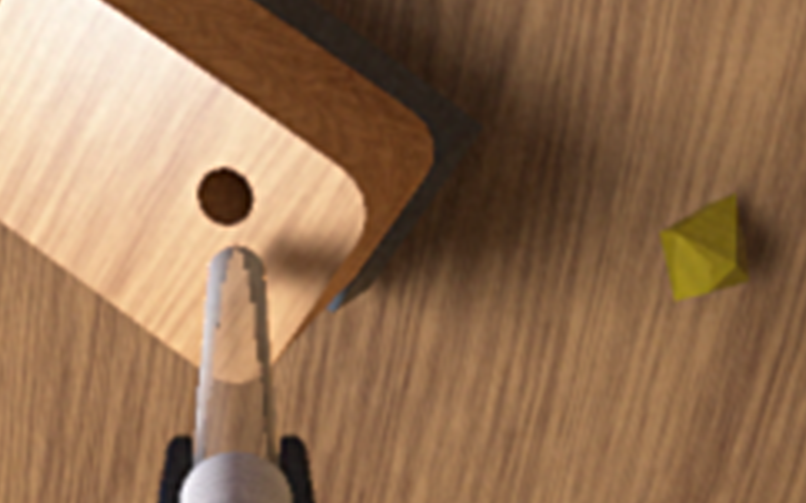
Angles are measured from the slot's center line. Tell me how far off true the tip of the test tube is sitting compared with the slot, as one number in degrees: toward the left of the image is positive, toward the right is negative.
20°

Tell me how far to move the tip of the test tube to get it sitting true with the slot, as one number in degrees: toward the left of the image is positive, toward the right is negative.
-20°

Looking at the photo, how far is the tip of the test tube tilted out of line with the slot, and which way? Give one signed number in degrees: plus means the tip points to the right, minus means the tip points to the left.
-20°

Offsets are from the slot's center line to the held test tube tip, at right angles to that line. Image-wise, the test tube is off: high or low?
Low

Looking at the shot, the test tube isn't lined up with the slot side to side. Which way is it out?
Right
